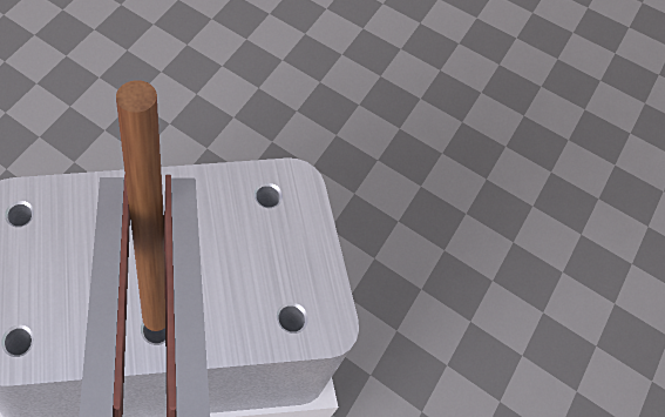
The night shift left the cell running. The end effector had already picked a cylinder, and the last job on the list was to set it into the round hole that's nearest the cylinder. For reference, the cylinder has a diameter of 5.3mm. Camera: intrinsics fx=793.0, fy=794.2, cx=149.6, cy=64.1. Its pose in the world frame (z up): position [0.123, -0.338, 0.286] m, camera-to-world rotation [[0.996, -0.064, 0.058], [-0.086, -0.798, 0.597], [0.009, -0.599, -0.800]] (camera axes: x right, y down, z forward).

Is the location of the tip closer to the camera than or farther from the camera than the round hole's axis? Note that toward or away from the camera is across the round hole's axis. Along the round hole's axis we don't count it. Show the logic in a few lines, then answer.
Tip at (156, 317), round hole at (156, 329)
Gap along the axis ≈ 30.1 mm
Pushed straight in, it lands at (154, 364)
Its miss has a component of 35.0 px closer to the camera
Scale that way ≈ 4.5 px/mm
Offset = 35.0 / 4.5 = 7.8 mm
Final answer: Closer
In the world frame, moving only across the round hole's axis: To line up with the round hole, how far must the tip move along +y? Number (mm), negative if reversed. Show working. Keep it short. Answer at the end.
Move right ≈ 0.2 mm, along [0.99, -0.13, 0.00]
Move farther from the camera ≈ 7.8 mm, along [0.13, 0.99, 0.00]
y: 0.2 × -0.13 + 7.8 × 0.99 = 7.7 mm
Final answer: 7.7
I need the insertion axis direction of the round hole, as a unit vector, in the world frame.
[0.00, 0.00, -1.00]
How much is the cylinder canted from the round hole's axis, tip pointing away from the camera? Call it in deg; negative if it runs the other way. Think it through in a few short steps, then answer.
If it were straight, the cylinder would be seen about 19° from end-on
It's seen about 24° from end-on
Its back end leans 24 - 19 = 5° farther from the camera, so its tip points closer to the camera
Final answer: -5
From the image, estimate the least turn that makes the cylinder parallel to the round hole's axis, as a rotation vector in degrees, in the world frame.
[5, 3, 0]
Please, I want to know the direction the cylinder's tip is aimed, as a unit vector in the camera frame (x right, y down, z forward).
[0.04, 0.66, 0.75]
